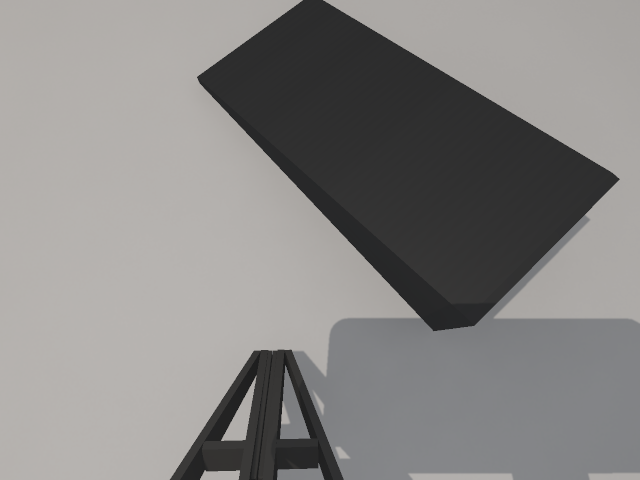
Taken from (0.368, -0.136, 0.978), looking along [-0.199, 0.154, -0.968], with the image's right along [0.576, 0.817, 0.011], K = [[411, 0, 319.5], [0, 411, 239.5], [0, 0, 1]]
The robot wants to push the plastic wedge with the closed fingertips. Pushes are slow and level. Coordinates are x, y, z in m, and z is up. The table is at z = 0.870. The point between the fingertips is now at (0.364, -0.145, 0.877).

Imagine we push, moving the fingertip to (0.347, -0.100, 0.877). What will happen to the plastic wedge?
It slides along with almost no turn.

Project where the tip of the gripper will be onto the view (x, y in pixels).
(380, 198)

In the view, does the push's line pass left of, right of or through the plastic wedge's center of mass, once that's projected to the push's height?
Through it

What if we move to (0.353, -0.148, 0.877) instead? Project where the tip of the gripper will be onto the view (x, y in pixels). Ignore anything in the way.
(240, 324)

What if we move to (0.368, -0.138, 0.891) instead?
(305, 352)
